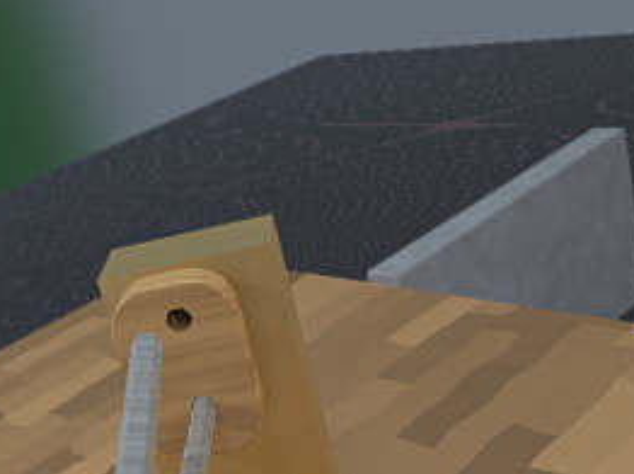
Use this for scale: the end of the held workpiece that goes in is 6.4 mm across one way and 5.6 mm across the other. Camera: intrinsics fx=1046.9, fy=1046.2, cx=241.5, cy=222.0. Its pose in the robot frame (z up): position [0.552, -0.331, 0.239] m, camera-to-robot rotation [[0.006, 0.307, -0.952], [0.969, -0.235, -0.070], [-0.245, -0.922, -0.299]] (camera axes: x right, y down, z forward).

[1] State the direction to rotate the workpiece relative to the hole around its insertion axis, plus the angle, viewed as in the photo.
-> counterclockwise, 16.3°

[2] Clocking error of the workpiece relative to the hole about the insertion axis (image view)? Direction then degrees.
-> CW 16.3 deg

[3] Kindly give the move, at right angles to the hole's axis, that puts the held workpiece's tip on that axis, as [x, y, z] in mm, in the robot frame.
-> [0.0, -0.6, -12.0]

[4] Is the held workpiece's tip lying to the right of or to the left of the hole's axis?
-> Left

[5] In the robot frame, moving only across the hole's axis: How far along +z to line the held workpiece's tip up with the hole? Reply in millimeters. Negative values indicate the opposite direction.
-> -12

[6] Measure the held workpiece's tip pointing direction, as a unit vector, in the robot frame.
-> [-1.00, -0.02, 0.06]

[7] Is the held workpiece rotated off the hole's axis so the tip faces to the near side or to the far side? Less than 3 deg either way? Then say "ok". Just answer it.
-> ok

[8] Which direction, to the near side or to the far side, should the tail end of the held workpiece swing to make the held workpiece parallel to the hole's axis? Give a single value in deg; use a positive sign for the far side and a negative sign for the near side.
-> -1.1

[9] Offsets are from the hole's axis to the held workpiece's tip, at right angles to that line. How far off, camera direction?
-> 11 mm too close to the camera.

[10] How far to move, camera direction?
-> 11 mm away from the camera.

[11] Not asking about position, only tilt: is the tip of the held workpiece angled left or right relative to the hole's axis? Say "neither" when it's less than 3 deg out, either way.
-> Left

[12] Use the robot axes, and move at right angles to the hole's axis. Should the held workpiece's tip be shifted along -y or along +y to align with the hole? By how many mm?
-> -y, 1 mm

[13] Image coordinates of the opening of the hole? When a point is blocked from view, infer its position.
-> (179,320)

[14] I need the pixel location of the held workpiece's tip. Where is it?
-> (147,344)

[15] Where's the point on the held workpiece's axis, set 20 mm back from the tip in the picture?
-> (142,393)

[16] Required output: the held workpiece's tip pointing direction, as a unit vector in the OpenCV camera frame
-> [-0.04, -0.36, 0.93]

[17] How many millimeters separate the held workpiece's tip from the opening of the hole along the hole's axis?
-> 39 mm

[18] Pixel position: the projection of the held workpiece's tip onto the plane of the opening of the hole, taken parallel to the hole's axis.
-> (168,275)
